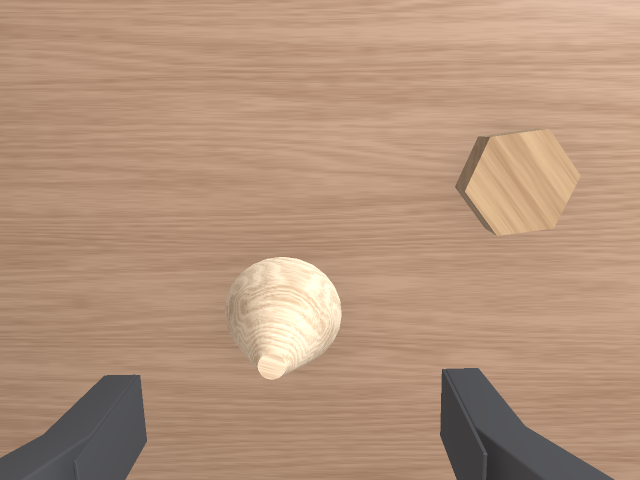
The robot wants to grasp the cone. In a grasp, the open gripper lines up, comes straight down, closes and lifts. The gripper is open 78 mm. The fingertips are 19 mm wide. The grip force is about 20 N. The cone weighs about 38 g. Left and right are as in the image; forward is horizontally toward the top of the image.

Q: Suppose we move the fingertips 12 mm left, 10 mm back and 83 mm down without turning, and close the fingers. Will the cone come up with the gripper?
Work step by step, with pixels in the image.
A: Open fingertips: [182, 325] and [367, 322]
Their height above the table: 37 mm
Way in: clear.
The fingers overlap it by 21 mm from their tips.
Width at the pads: 27 mm
Once gripped, the pads press on it about 20° from head-on.
Weight: about 38 g
Center of mass: [280, 326], 6 mm horizontally from the middle of where it's gripped
The pads can hold that.
Answer: Yes

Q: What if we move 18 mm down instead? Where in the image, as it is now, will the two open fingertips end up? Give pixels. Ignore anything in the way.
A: [164, 375] and [427, 370]

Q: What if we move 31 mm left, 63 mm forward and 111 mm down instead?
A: [149, 149] and [324, 144]

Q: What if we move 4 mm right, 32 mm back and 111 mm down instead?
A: [232, 347] and [394, 344]

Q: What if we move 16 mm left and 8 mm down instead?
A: [94, 393] and [375, 388]
